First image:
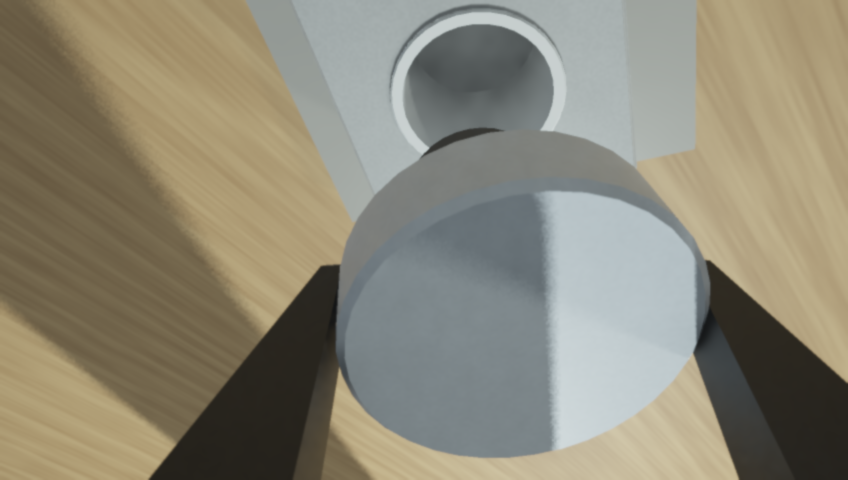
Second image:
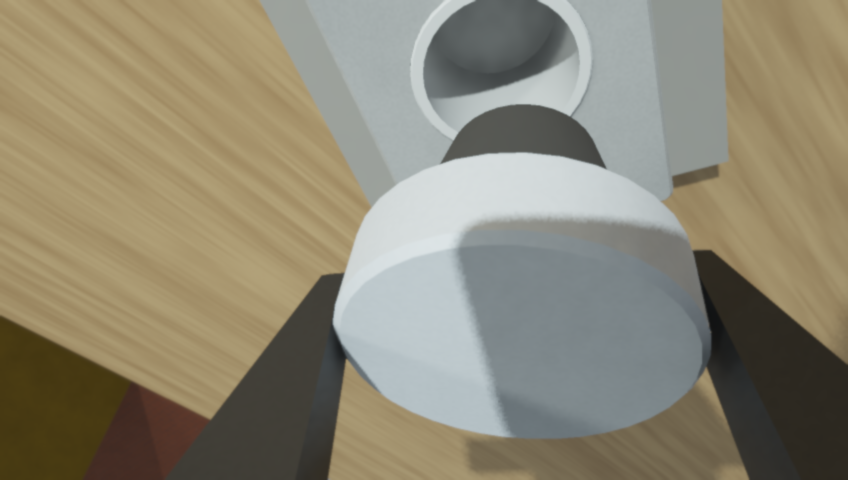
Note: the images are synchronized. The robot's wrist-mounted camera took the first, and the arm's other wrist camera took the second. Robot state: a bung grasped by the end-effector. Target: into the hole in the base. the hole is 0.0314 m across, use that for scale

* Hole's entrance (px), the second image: (500,74)
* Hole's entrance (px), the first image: (477,99)
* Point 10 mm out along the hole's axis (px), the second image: (503,97)
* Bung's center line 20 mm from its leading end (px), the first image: (499,266)
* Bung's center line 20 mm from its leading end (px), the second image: (516,262)
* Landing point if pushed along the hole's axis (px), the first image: (471,98)
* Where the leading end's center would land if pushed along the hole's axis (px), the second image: (506,74)
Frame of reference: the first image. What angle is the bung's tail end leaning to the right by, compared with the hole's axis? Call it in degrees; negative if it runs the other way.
8
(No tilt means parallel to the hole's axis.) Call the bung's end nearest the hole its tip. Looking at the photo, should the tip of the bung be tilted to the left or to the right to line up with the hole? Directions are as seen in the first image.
To the right.
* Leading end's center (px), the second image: (521,166)
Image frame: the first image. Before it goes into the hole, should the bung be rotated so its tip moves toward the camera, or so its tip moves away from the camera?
It should be rotated so its tip moves toward the camera.
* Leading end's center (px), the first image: (476,193)
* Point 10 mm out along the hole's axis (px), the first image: (479,123)
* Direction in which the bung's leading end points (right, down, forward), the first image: [-0.08, -0.56, 0.82]
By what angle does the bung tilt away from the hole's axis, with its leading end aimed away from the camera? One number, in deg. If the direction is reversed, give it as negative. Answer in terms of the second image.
-5
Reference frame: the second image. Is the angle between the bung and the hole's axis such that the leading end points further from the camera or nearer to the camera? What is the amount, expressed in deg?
Nearer, 5°
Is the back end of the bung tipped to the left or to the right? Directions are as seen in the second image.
left
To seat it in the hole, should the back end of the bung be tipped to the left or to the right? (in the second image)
right
